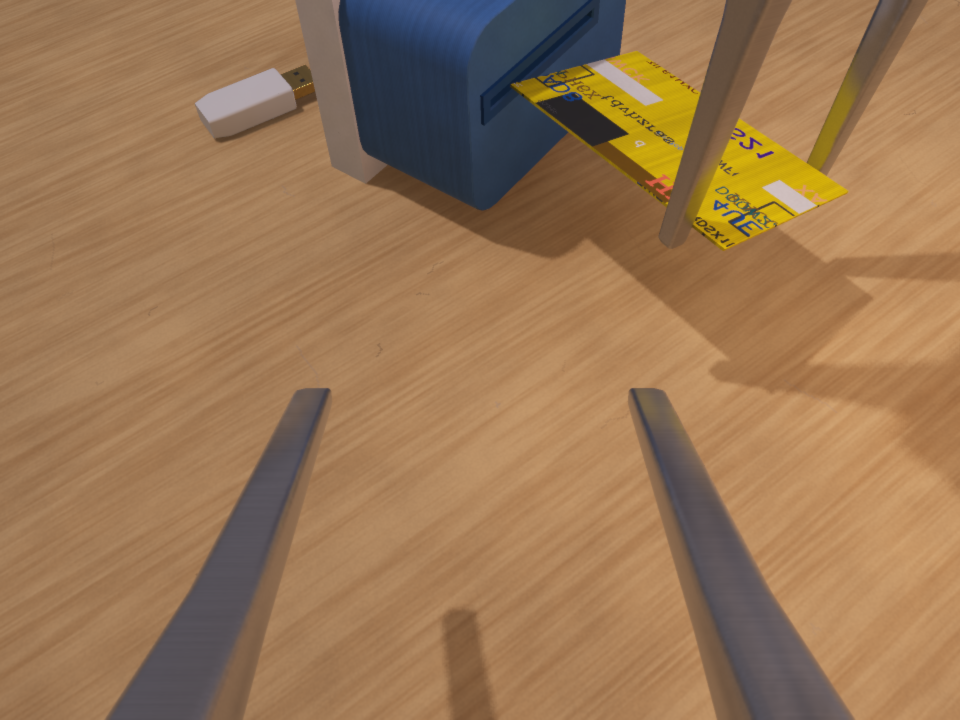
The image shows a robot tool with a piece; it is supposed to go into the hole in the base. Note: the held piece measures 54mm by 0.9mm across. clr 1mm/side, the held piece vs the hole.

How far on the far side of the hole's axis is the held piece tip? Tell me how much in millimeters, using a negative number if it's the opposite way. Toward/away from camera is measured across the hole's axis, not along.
+8
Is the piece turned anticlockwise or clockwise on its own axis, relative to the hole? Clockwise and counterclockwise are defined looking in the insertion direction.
Clockwise
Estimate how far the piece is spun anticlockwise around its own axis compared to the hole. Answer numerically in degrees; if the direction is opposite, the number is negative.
-12
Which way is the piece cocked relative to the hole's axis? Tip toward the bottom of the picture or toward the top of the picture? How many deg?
10 degrees up
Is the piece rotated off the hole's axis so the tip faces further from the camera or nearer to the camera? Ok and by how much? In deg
13 degrees further
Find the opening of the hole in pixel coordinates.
(544, 57)
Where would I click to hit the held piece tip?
(576, 67)
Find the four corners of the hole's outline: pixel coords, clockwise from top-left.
(491, 100), (593, 9), (592, 17), (491, 108)
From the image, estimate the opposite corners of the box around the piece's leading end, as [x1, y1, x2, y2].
[513, 51, 633, 85]
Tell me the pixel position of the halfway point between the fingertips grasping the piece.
(744, 210)
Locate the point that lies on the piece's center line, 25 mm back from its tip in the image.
(631, 106)
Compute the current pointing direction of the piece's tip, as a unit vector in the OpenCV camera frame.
[-0.60, -0.63, 0.49]
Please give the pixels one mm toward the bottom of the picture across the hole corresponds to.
3.4
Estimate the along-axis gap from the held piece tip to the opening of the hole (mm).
8
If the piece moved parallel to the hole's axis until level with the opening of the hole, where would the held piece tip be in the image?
(555, 59)
